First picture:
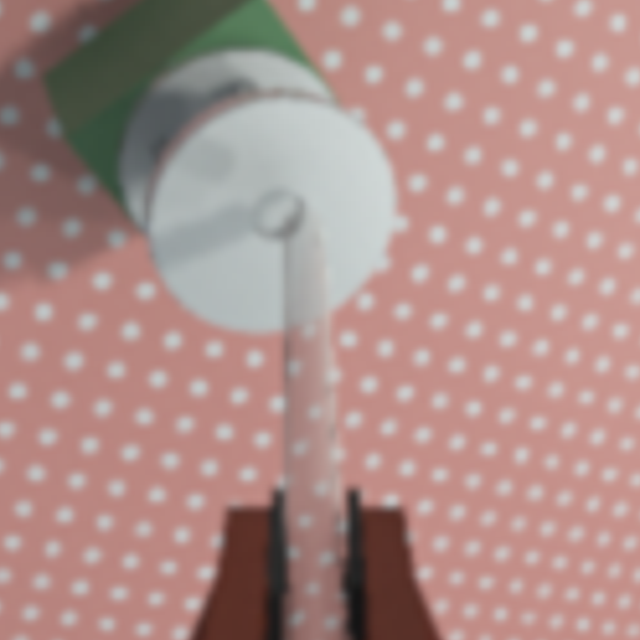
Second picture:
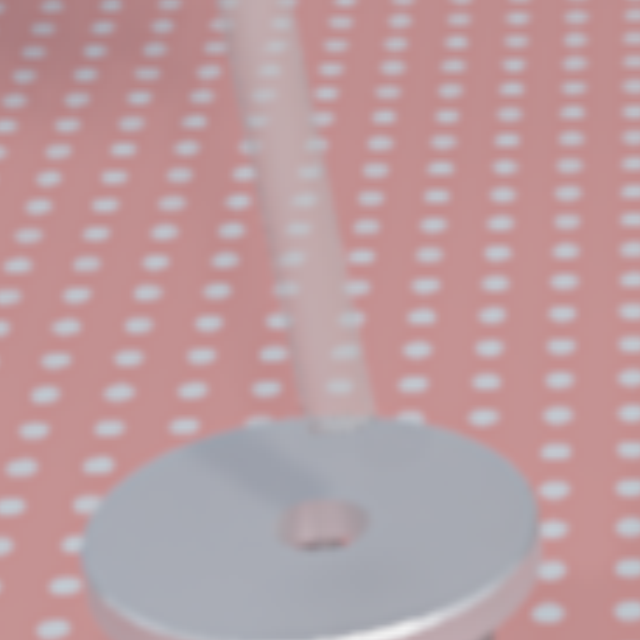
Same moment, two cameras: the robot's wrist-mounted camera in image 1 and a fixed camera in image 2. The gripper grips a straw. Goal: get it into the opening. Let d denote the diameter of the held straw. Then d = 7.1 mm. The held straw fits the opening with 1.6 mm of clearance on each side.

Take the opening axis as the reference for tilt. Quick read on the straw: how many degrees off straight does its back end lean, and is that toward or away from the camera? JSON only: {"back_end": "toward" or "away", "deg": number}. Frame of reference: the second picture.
{"back_end": "away", "deg": 14.5}
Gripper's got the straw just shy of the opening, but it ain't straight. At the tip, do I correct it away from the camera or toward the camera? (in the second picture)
Away
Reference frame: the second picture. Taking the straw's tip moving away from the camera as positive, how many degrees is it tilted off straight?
-14.5°
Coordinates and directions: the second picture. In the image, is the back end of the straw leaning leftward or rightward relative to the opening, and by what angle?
Leftward, 5.9°
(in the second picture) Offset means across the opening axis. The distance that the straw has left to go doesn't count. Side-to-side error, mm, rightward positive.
3 mm
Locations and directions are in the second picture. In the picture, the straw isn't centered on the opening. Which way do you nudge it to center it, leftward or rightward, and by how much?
Leftward, 3 mm
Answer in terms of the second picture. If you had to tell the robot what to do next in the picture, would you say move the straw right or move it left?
I'd say move it left.
